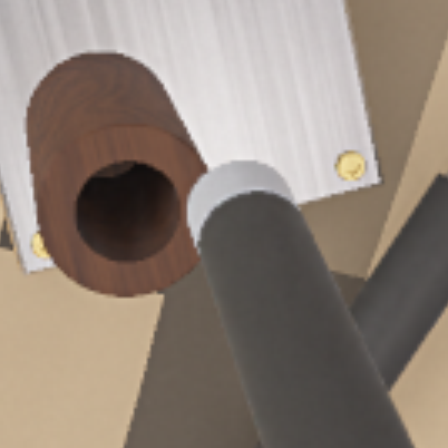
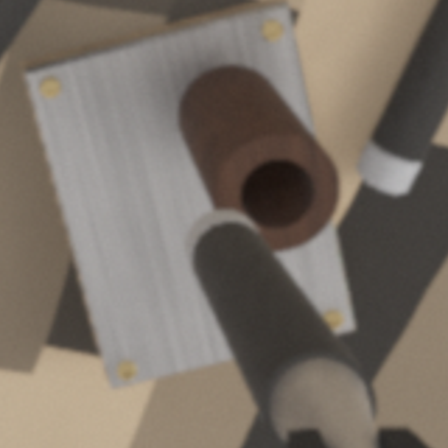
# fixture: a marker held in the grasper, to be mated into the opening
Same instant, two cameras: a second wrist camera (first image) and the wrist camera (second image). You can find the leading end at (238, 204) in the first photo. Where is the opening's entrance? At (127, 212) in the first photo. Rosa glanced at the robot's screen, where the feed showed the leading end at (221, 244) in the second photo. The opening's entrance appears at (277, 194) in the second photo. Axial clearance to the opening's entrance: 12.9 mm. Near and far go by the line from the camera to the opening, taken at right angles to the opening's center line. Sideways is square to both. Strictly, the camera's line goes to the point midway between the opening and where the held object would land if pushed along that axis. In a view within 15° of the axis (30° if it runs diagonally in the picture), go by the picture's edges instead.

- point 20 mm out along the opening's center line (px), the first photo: (142, 258)
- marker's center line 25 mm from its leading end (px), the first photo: (276, 298)
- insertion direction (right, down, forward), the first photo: [-0.04, -0.26, 0.97]
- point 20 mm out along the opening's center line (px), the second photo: (301, 234)
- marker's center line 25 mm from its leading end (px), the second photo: (244, 283)
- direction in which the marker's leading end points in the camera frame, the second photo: [-0.01, -0.09, 1.00]
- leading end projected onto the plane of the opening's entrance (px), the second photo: (210, 217)
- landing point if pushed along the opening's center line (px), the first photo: (223, 178)
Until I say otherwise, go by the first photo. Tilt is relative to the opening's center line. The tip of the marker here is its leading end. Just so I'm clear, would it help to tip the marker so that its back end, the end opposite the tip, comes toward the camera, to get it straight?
Yes
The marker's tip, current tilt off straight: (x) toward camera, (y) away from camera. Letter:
x
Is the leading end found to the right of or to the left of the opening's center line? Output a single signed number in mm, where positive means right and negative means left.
14.5
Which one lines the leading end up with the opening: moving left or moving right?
left
